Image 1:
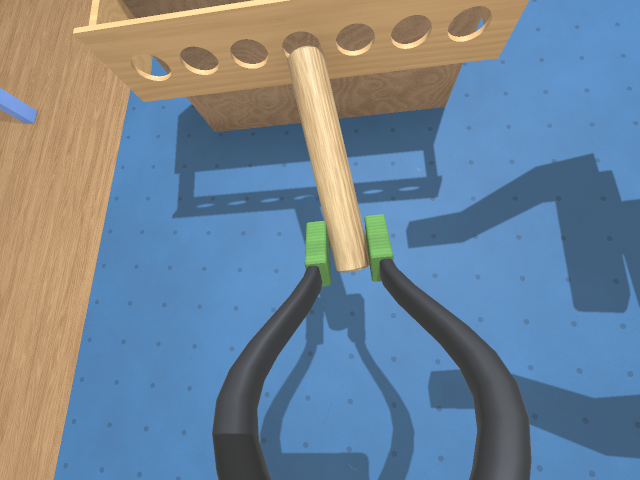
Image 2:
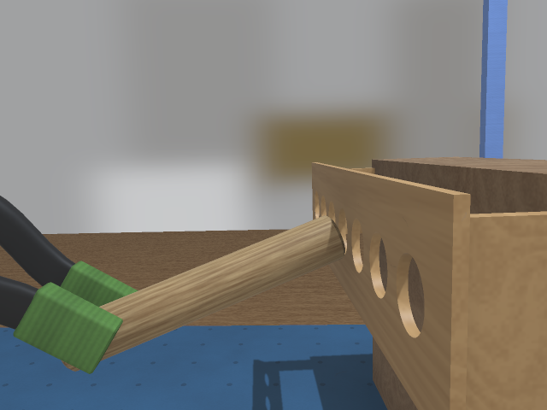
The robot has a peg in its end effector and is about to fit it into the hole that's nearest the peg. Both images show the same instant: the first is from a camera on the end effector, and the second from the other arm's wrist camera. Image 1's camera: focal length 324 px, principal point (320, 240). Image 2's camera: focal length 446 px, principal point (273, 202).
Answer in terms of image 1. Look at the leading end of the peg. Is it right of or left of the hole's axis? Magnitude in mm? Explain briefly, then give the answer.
Tip at (304, 54), hole at (301, 47)
Gap along the axis ≈ 2.3 mm
Pushed straight in, it lands at (304, 49)
Its miss has a component of 2.9 px right
Scale that way ≈ 2.58 px/mm
Offset = 2.9 / 2.58 = 1.1 mm
Answer: right, 1.1 mm
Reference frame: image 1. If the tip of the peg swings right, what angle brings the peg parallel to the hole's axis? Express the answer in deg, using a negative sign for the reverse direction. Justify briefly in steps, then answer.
Tip at (304, 54)
50 mm back along its center line: (334, 181)
If it were straight, that would be at (308, 174)
The difference has a component of 26.9 px right
At about 2.66 px/mm, that's 26.9 / 2.66 = 10.1 mm
Its back end leans asin(10.1 / 50) = 12° that way, so its tip points left
Answer: 12
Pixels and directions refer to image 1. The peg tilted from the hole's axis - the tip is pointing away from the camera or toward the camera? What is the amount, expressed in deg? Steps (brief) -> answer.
If it were straight, the peg would be seen about 47° from end-on
It's seen about 65° from end-on
Its back end leans 65 - 47 = 18° away from the camera, so its tip points toward the camera
Answer: toward, 18 degrees
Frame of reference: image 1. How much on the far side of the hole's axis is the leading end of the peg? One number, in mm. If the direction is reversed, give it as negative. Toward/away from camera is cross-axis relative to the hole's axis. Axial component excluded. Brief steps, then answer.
Image 1: tip at (304, 54), hole at (301, 47)
Image 2: tip at (336, 235), hole at (342, 231)
Let g be the gap along the axis, d the offset away from image 1's camera, and s the offset to the right in image 1
s ≈ 1.1 mm
In image 1 it looks 2.3 mm out along the axis: 0.72 g + 0.69 d = 2.3
In image 2 it looks 1.3 mm across the axis (down is positive): 0.94 d + 0.33 s = 1.3
Solving: g = 2.2 mm, d = 1.0 mm
Answer: 1.0
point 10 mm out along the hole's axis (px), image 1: (302, 69)
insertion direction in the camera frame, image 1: [-0.04, -0.97, 0.23]
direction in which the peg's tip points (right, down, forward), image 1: [-0.23, -0.97, -0.07]
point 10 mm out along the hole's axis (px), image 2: (311, 232)
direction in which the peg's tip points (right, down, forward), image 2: [0.92, -0.36, 0.15]
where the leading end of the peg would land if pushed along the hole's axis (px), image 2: (343, 235)
